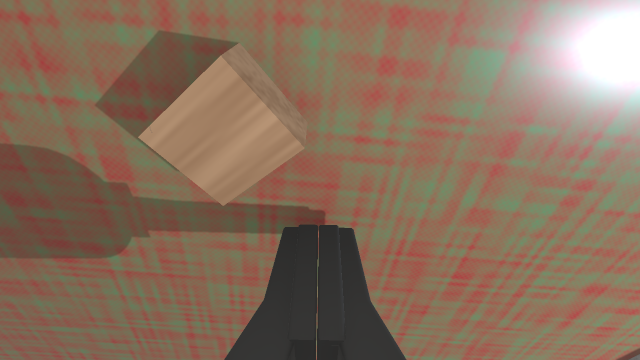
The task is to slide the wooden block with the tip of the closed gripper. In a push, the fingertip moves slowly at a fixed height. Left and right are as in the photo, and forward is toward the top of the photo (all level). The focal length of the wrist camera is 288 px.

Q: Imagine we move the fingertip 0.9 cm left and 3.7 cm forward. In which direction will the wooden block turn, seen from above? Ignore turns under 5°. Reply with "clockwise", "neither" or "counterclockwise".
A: counterclockwise
